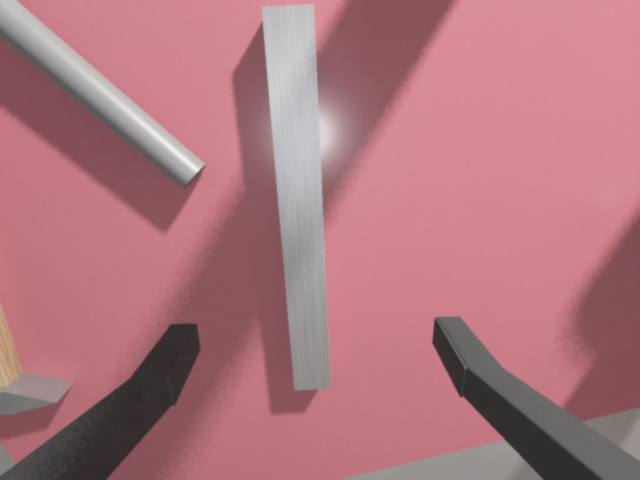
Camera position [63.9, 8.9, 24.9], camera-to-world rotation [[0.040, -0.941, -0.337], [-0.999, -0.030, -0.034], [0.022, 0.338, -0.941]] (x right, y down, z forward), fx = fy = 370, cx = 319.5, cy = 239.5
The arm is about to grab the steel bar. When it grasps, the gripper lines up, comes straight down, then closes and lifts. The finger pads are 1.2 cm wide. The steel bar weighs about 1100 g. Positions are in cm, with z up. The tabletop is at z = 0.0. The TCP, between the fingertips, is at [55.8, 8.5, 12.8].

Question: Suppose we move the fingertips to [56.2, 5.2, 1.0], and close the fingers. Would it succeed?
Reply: No

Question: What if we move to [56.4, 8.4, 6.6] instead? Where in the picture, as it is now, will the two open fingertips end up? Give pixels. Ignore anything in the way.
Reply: [233, 258] and [399, 254]

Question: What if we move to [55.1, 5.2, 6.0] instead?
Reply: [292, 278] and [450, 274]
